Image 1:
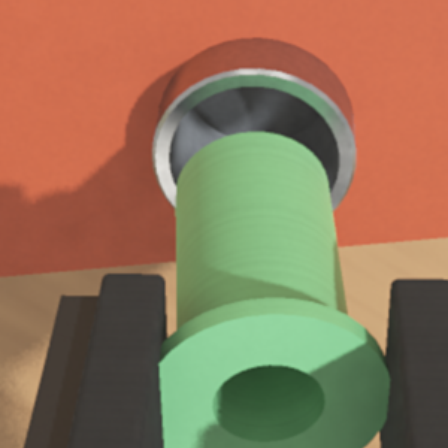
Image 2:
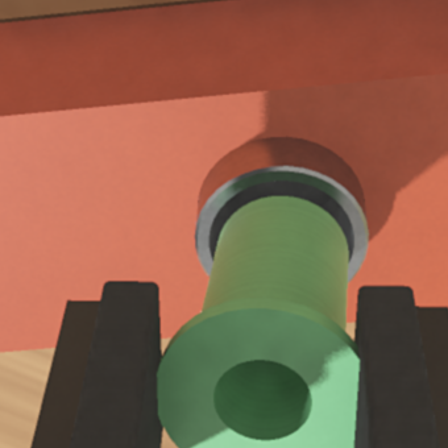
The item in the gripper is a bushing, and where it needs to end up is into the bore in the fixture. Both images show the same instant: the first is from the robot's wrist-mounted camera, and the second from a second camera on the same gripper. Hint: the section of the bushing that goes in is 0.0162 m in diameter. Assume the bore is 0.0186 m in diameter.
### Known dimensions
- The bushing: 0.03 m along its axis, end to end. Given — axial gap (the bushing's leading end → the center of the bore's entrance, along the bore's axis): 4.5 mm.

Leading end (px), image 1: x=252, y=194
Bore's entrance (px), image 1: x=254, y=161
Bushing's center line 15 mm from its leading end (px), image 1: x=260, y=290
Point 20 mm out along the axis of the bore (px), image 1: x=248, y=271
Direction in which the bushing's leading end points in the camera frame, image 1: [-0.08, -0.62, 0.78]
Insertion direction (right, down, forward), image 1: [0.00, -0.54, 0.84]
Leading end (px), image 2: x=282, y=254
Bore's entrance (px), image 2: x=281, y=242
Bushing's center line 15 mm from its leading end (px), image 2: x=273, y=320
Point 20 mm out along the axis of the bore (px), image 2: x=282, y=343
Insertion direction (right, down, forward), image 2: [0.00, -0.54, 0.84]
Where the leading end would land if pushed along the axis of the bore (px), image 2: x=282, y=234
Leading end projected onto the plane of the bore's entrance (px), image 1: x=253, y=171
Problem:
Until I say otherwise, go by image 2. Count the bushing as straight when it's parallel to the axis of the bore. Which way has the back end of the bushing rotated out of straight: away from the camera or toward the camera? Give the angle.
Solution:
Toward the camera, 5.7°
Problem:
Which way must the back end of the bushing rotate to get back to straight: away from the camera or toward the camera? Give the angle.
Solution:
Away from the camera, 5.7°
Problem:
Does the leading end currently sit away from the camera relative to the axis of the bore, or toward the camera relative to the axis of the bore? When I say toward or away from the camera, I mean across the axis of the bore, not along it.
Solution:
Toward
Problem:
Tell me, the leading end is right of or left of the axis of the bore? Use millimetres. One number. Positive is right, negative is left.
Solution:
+0.1
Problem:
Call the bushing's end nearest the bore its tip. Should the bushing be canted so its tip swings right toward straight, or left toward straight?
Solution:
Left
